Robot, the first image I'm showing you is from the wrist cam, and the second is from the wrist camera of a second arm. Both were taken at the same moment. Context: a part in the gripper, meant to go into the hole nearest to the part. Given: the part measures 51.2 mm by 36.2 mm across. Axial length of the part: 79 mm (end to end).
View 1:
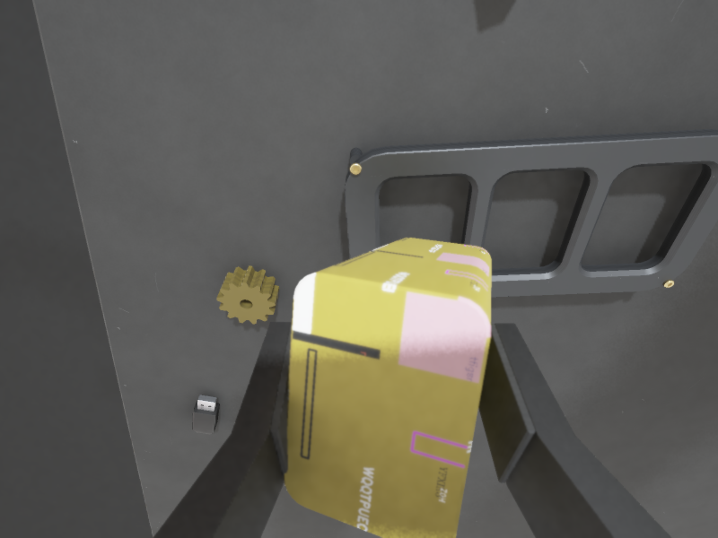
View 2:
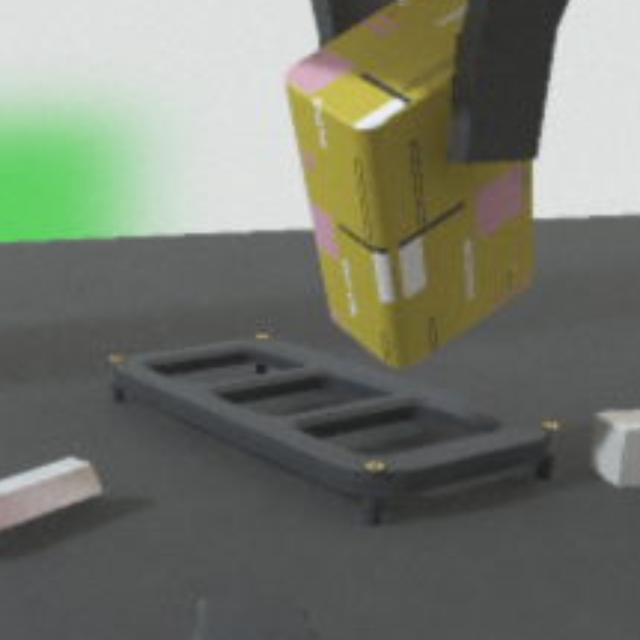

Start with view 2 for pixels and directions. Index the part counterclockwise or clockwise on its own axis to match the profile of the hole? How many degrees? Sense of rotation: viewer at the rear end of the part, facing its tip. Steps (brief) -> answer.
Across its tip, its midline runs from x=361, y=342 to x=496, y=252
Matched to the hole, that would run from x=365, y=345 to x=493, y=250
So it's rolled about 4° clockwise
=> Counterclockwise, 4°
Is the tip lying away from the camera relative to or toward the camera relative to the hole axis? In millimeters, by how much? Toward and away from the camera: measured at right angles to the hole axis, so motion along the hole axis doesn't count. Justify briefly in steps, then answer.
View 2: tip at x=430, y=297, hole at x=398, y=424
View 1: tip at x=433, y=307, hole at x=423, y=235
Let g be the gap along the axis, d the offset away from view 2's camera, and s the offset to the right in view 2
s ≈ 6.6 mm
In view 2 it looks 37.2 mm out along the axis: 0.96 g + 0.28 d = 37.2
In view 1 it looks -2.7 mm across the axis (right is positive): 0.54 d - 0.84 s = -2.7
Solving: g = 37.2 mm, d = 5.3 mm
=> Away, 5.3 mm
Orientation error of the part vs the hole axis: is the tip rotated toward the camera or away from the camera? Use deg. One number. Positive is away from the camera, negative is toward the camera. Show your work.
If it were straight, the part would be seen about 80° from end-on
It's seen about 47° from end-on
Its rear end leans 80 - 47 = 33° toward the camera, so its tip points away from the camera
=> 33
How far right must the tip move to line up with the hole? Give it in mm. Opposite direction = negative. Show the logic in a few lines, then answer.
Tip at x=430, y=297, hole at x=398, y=424
Gap along the axis ≈ 37.3 mm
Pushed straight in, it lands at x=420, y=420
Its miss has a component of 21.9 px right
Scale that way ≈ 3.34 px/mm
Offset = 21.9 / 3.34 = 6.6 mm
=> -6.6
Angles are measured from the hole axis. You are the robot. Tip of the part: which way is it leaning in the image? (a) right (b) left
a
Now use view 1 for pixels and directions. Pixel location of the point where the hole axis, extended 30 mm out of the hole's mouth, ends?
x=433, y=278
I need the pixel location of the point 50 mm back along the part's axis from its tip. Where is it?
x=405, y=358
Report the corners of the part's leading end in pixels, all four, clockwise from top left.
x=396, y=237, x=492, y=249, x=470, y=378, x=382, y=358
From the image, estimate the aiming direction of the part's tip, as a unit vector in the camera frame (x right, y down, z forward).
[0.33, -0.16, 0.93]
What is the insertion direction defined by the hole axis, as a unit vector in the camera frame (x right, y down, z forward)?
[0.00, -0.62, 0.78]
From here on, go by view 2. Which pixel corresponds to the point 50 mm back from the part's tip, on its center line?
x=415, y=151
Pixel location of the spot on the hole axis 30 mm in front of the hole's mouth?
x=405, y=325
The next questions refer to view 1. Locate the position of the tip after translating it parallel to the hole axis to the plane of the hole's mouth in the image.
x=420, y=250
